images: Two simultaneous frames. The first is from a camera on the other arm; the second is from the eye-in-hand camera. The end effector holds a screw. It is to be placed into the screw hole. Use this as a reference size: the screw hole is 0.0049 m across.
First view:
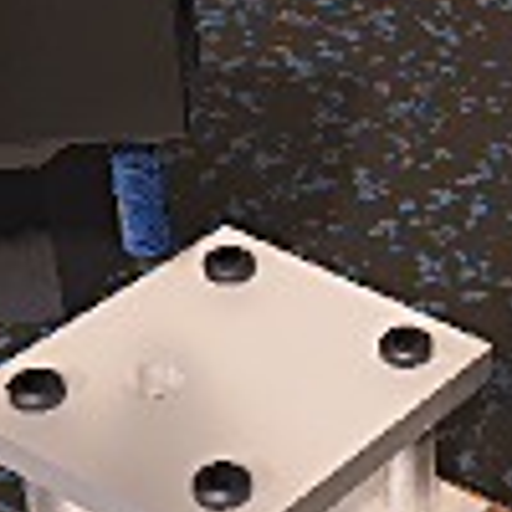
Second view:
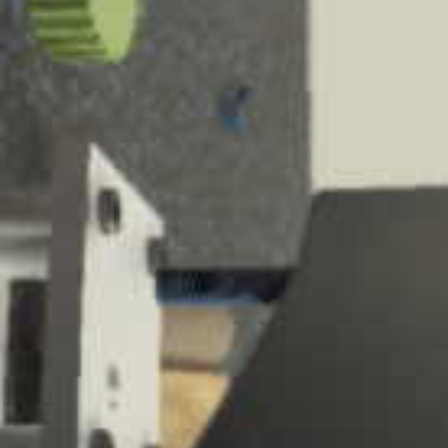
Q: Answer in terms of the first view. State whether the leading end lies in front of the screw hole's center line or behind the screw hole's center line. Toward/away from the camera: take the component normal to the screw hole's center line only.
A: Behind
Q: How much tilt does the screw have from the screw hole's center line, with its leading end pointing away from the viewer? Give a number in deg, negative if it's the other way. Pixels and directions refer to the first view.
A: 0.1
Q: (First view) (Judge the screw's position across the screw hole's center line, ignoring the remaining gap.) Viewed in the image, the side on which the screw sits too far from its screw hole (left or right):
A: Right
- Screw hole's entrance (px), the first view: [152, 380]
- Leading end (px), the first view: [145, 244]
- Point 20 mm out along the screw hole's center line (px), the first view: [125, 182]
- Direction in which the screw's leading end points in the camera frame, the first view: [-0.07, 0.76, 0.65]
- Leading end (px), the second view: [158, 286]
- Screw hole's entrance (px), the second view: [113, 384]
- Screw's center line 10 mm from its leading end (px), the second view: [262, 286]
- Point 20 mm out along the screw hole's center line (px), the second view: [312, 385]
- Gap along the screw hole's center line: 6.3 mm
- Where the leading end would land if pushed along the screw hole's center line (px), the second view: [94, 286]
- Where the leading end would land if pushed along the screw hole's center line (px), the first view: [153, 301]
